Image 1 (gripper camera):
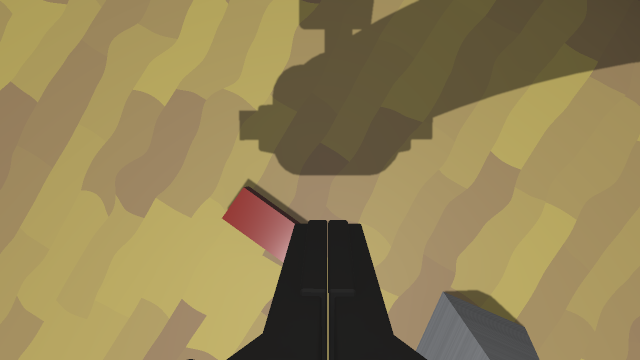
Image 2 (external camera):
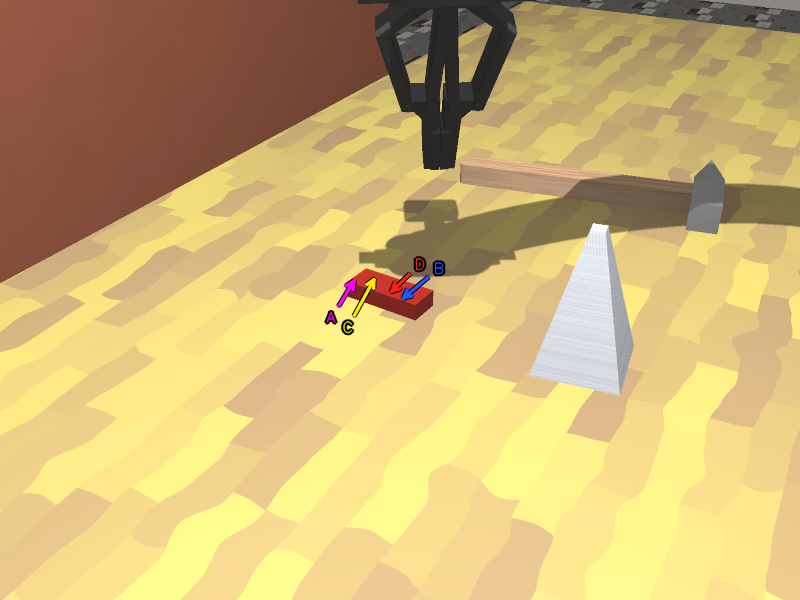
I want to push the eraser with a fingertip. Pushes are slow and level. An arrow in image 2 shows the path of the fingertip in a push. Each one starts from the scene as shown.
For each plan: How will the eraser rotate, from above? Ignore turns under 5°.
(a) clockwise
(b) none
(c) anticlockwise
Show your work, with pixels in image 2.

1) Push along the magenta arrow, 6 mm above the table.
Center of mass: (390, 293)
Path: (338, 305) to (353, 281)
Looking along the push, its line passes 30 mm left of the center of mass.
Pushing on the left turns it clockwise.
Answer: a

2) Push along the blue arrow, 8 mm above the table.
Center of mass: (390, 293)
Path: (428, 277) to (403, 297)
Looking along the push, its line passes 13 mm left of the center of mass.
Pushing on the left turns it clockwise.
Answer: a
